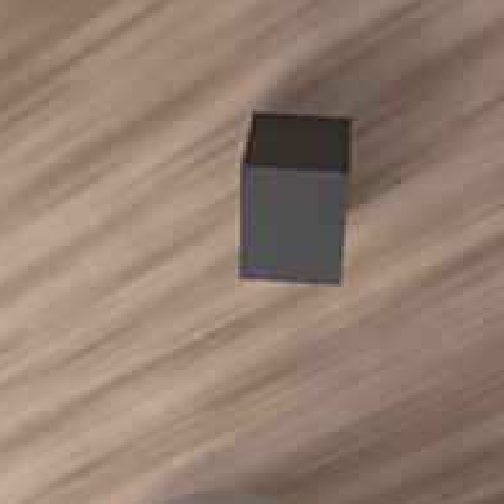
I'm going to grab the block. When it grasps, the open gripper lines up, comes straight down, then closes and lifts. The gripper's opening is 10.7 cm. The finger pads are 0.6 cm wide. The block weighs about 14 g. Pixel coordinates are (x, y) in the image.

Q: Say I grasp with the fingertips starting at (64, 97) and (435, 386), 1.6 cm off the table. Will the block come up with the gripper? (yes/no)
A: no
